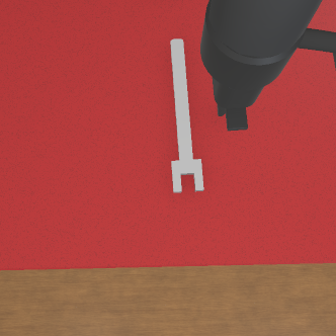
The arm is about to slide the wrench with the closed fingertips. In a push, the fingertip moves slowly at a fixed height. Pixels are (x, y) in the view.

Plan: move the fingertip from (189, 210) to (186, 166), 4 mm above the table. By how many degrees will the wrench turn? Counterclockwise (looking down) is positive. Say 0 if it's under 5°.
0
